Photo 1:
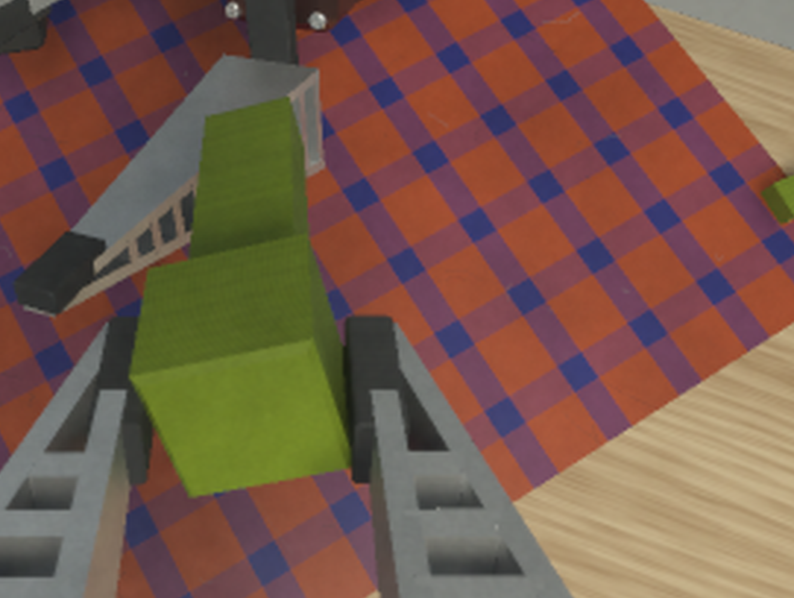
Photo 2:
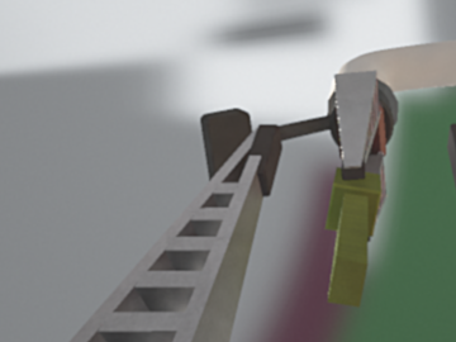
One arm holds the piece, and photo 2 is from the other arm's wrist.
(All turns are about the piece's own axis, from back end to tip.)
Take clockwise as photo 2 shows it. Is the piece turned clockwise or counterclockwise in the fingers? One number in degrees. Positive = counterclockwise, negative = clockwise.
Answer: -15

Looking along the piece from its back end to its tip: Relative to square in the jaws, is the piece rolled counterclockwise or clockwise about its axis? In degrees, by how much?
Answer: 15° counterclockwise

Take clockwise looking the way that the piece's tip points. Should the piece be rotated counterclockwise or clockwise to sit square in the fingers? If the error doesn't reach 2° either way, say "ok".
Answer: clockwise

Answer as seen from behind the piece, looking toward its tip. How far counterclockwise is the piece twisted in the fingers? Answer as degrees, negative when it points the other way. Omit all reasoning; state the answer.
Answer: +15

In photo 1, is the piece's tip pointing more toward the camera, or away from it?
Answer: away
